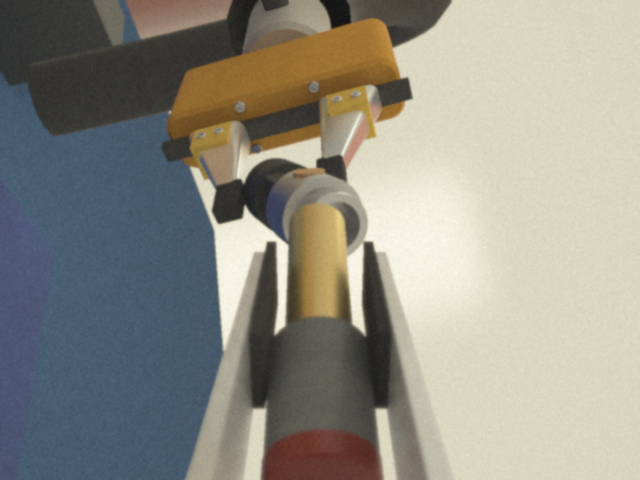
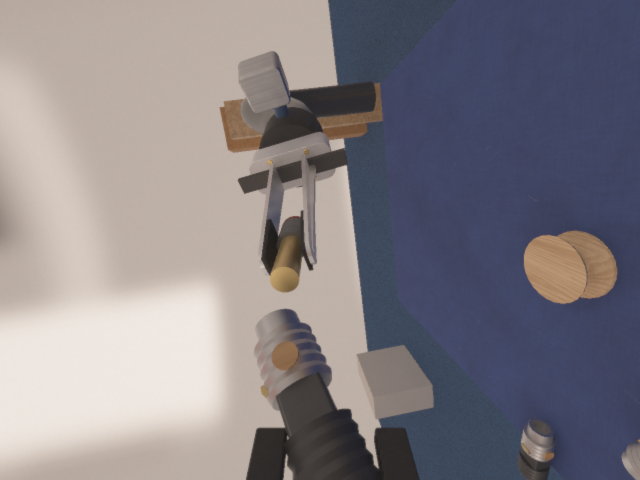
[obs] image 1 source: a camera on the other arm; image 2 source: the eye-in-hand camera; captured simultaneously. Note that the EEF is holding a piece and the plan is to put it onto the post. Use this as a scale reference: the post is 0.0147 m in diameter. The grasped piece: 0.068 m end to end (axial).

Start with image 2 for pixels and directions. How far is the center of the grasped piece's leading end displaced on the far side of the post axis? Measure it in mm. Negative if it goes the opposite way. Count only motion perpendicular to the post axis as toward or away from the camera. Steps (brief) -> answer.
Image 2: leading end at (276,323), post at (284,279)
Image 1: leading end at (336,226), post at (316,226)
Let g be the gap along the axis, d the offset away from image 2's camera, and s the offset to the right in image 2
s ≈ 0.8 mm
In image 2 it looks 20.2 mm out along the axis: 0.52 g + 0.86 d = 20.2
In image 1 it looks -0.3 mm out along the axis: 0.61 g - 0.7 d - 0.38 s = -0.3
Solving: g = 15.9 mm, d = 13.9 mm
So: 13.9

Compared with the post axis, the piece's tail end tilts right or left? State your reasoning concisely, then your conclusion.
Leading end at (276,323)
50 mm back along its center line: (322,440)
If it were straight, that would be at (252,432)
The difference has a component of 73.4 px right
At about 3.1 px/mm, that's 73.4 / 3.1 = 23.7 mm
Its tail end leans asin(23.7 / 50) = 28° that way, so its leading end points left
So: Right

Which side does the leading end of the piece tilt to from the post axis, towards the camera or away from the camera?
Towards

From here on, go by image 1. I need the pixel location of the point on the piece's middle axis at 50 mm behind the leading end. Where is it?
(287,198)

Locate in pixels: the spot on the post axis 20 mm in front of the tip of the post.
(315,183)

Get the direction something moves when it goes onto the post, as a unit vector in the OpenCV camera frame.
[0.02, 0.62, -0.78]

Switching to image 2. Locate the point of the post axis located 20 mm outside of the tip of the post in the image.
(279,303)

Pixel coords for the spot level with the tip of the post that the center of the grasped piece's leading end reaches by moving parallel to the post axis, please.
(280,303)

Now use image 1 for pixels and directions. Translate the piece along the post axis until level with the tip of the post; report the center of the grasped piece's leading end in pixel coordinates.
(339,262)

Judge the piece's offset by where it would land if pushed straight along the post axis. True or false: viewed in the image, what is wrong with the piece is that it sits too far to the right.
True

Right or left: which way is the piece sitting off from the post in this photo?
right

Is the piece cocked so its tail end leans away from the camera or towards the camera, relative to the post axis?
Away
